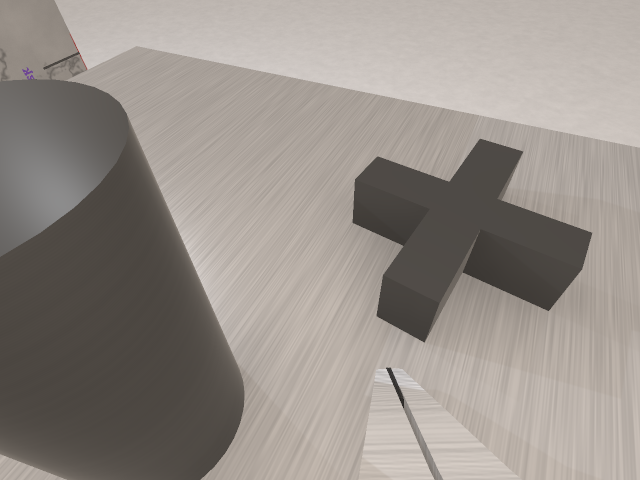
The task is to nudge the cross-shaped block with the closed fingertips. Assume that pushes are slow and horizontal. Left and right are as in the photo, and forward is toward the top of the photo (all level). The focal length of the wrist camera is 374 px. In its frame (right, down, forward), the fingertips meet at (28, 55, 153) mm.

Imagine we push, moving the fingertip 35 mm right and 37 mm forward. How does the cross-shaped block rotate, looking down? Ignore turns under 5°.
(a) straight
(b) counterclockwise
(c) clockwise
b
